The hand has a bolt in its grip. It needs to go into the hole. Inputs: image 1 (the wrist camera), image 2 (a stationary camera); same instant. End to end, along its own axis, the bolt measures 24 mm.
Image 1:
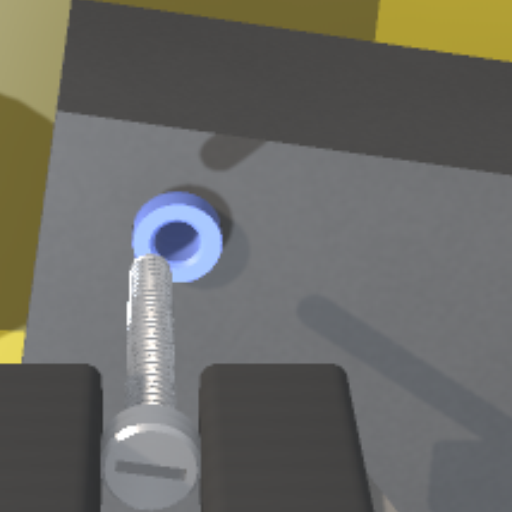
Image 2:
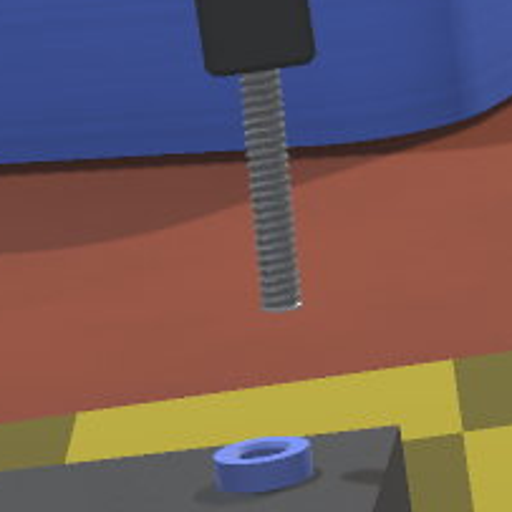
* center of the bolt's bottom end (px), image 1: [150, 271]
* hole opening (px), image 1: [177, 244]
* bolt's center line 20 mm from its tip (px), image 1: [150, 426]
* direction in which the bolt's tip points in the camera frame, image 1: [0.00, -0.43, 0.90]
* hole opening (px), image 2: [261, 449]
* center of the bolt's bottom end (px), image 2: [281, 308]
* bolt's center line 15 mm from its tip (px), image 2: [261, 94]
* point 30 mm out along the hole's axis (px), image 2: [197, 23]
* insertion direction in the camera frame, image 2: [0.12, 0.98, 0.18]
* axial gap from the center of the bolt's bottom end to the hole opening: 9.2 mm
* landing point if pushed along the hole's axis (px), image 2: [300, 436]
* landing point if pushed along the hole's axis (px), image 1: [150, 210]
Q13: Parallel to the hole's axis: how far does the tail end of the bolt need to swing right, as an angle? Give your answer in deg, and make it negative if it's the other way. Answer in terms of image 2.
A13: -3
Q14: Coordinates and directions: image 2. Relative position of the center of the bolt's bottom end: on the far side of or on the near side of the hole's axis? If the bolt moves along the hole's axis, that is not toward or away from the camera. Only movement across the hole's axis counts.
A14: far side
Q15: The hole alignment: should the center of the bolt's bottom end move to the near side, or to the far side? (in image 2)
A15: near side
